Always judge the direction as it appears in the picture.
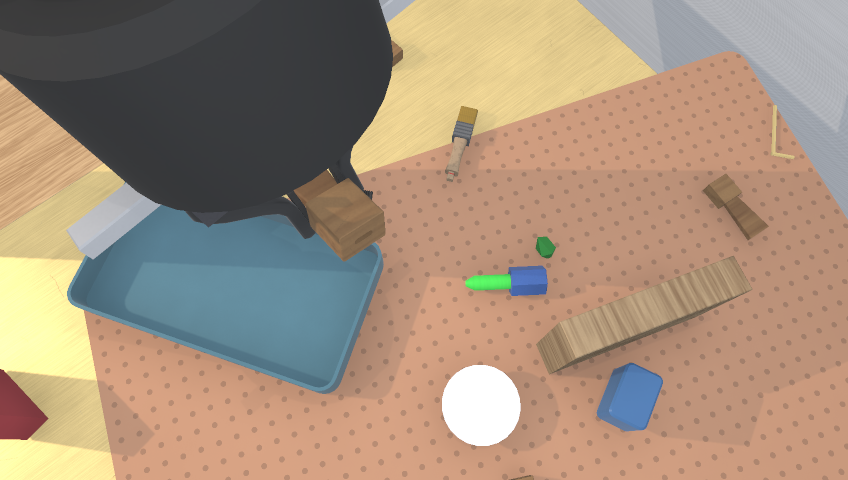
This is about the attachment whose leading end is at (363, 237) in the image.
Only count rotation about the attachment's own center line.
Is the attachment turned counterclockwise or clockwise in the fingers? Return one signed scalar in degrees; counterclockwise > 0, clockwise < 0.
-14
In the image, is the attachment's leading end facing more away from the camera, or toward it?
toward
